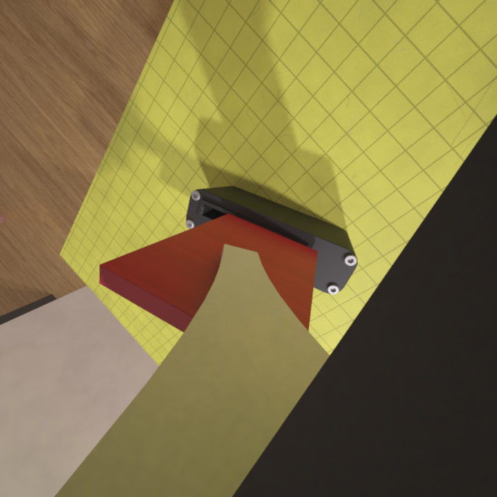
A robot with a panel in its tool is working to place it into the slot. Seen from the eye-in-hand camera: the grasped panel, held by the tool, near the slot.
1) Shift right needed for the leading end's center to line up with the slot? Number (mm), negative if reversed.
-19.9
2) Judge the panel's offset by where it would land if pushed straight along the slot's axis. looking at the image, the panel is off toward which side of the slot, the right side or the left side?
the right side
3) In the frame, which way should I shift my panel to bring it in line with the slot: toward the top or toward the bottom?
top
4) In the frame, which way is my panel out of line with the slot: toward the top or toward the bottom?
bottom
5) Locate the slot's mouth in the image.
[241, 226]
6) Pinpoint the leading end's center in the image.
[269, 236]
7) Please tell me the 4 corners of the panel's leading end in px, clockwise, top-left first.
[229, 213], [317, 251], [313, 260], [226, 222]
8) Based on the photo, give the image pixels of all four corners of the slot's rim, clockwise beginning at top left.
[203, 204], [287, 239], [282, 250], [201, 214]
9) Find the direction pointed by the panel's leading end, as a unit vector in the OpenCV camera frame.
[0.34, -0.30, 0.89]
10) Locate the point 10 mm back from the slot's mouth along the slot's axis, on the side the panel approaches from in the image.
[236, 229]
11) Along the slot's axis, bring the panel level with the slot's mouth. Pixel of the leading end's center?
[270, 235]
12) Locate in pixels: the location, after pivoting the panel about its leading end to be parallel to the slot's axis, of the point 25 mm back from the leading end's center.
[258, 247]
